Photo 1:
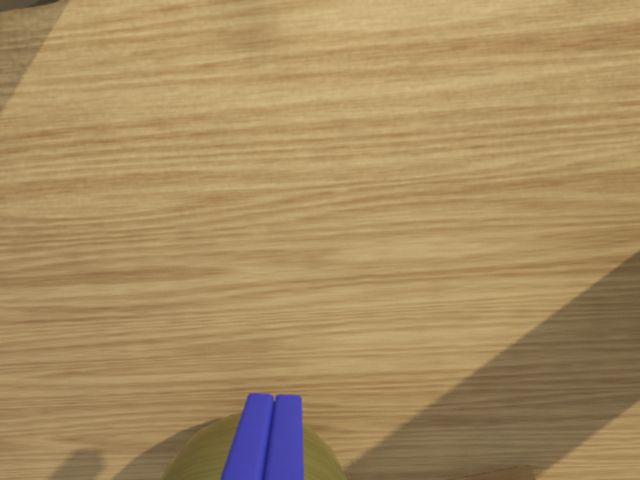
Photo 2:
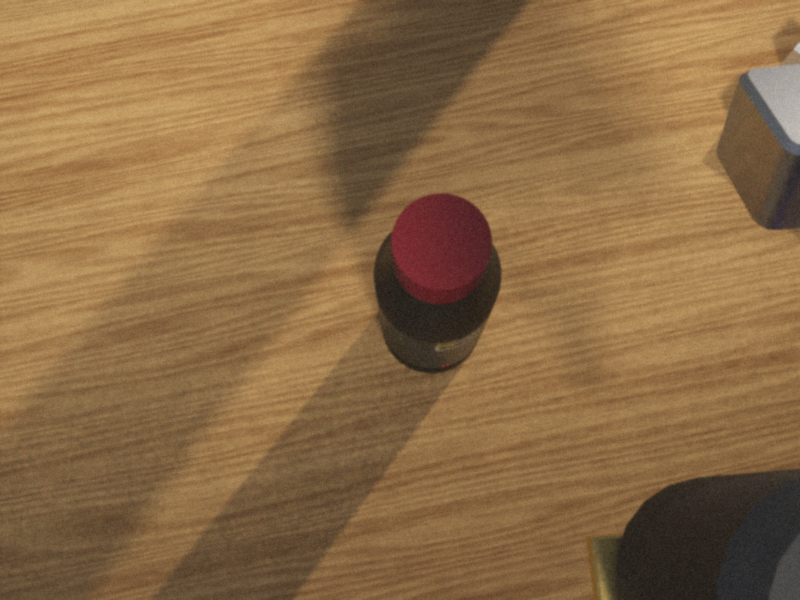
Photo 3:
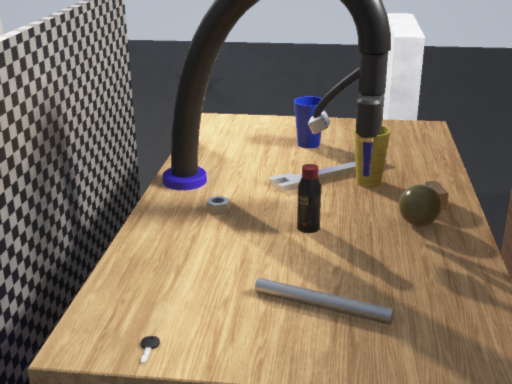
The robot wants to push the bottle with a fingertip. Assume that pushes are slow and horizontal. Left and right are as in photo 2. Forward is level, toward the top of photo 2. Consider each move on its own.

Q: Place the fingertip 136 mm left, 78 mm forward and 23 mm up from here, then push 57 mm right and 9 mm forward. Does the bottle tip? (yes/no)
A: yes

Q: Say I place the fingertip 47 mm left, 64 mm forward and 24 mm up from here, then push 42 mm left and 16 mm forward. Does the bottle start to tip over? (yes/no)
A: yes

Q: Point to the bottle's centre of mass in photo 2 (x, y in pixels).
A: (434, 295)

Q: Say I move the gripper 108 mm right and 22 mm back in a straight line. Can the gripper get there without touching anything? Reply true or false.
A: true

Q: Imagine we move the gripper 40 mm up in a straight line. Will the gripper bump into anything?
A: No.
